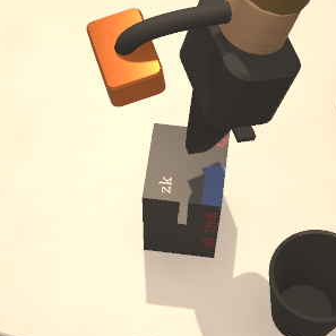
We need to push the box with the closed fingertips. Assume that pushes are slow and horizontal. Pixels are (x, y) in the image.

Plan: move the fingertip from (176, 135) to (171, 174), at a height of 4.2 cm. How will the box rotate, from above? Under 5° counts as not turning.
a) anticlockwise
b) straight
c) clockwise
a

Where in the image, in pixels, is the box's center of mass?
(185, 193)
